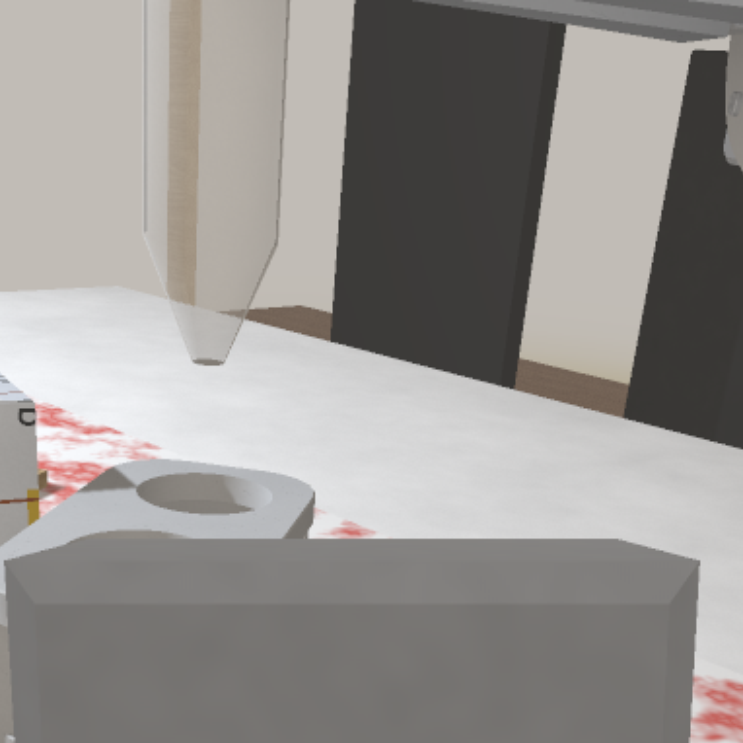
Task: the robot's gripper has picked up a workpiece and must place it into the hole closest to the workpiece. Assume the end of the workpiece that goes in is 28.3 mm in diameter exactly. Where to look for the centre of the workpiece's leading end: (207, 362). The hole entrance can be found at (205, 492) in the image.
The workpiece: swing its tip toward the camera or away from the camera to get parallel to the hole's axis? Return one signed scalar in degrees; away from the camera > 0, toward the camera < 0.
0

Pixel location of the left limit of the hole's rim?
(136, 489)

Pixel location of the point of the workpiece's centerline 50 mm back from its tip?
(214, 108)

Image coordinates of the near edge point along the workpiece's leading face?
(207, 365)

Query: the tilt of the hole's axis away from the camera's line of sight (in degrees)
73°

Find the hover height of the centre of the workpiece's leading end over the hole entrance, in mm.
29.6 mm

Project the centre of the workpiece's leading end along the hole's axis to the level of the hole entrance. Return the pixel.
(204, 492)

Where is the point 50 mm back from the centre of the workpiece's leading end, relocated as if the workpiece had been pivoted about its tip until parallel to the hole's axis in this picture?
(214, 108)

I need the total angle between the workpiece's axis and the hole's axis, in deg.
0°
